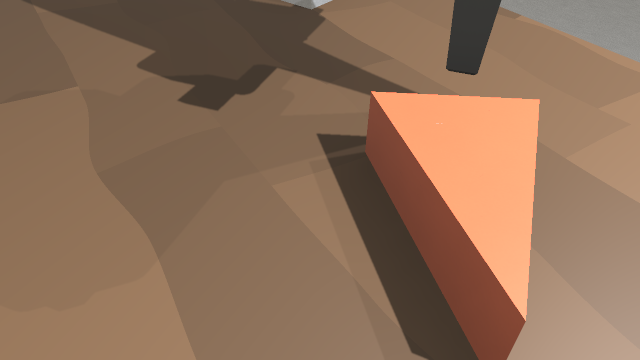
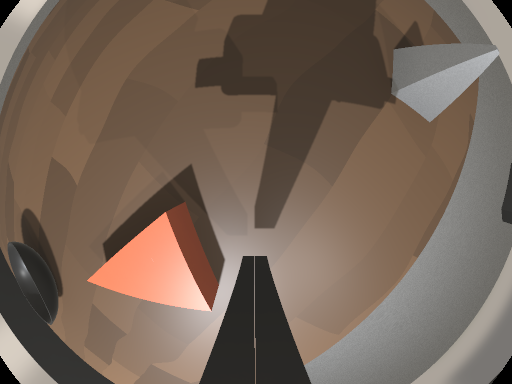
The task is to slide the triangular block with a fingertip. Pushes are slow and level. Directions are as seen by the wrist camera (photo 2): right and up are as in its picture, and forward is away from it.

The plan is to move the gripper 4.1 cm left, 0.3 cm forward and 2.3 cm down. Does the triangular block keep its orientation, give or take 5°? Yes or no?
No

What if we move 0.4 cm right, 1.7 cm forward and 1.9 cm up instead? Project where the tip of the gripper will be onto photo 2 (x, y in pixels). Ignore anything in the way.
[261, 226]

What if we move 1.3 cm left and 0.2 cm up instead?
[231, 262]

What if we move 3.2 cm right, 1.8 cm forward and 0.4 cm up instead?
[303, 248]

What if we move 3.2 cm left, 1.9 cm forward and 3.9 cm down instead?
[211, 302]

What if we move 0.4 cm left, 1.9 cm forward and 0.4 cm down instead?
[248, 260]
